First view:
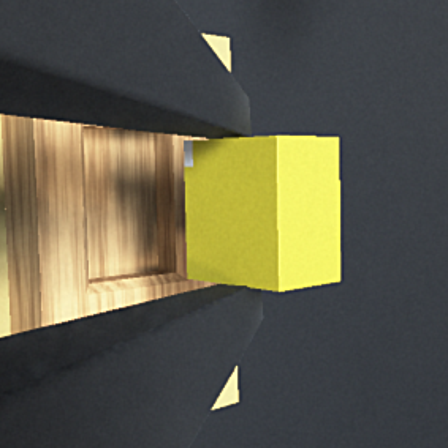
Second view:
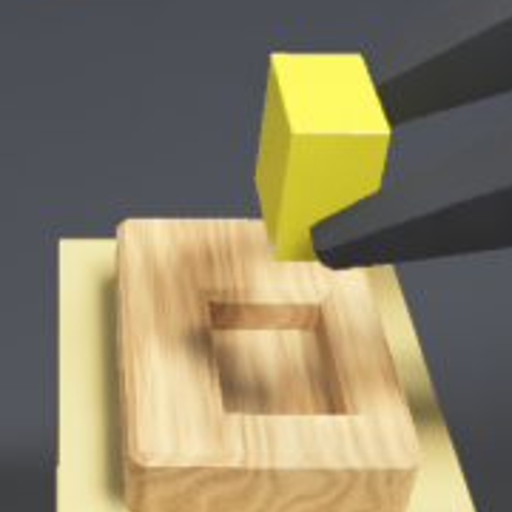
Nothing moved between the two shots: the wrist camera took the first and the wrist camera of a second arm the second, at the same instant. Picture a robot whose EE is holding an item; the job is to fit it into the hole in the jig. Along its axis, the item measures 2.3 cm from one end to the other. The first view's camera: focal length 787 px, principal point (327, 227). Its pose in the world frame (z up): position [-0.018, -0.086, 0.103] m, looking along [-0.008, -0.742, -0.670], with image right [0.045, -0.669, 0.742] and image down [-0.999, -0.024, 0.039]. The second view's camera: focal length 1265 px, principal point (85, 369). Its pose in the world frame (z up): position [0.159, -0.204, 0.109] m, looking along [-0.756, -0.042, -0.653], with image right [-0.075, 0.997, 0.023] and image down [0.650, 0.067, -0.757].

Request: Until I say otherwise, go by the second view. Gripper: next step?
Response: It's lined up and straight, so push it straight in.
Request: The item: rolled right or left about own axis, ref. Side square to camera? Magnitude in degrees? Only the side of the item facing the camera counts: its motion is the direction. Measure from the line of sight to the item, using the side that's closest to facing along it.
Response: right, 14°
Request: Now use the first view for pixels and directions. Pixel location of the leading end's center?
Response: (216, 208)
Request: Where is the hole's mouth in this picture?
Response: (137, 203)
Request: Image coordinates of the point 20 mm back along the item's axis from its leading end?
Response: (295, 211)
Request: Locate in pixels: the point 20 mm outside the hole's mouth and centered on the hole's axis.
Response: (199, 205)
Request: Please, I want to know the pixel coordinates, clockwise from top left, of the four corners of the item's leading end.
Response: (183, 140), (245, 141), (247, 270), (186, 278)
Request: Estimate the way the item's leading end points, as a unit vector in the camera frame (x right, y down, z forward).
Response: [-0.74, -0.04, 0.67]
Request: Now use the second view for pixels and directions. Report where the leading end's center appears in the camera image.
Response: (306, 219)
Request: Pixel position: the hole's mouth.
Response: (275, 348)
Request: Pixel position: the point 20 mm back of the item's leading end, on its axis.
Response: (324, 111)
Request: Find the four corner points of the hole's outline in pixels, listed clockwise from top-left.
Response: (208, 294), (322, 295), (350, 407), (224, 406)
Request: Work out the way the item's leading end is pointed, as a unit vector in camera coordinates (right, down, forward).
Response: [-0.03, 0.76, 0.65]
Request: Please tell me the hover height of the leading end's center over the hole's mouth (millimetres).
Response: 27 mm
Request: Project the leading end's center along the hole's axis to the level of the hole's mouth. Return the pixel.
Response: (285, 347)
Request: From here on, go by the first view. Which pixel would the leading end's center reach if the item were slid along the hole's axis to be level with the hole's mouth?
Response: (130, 205)
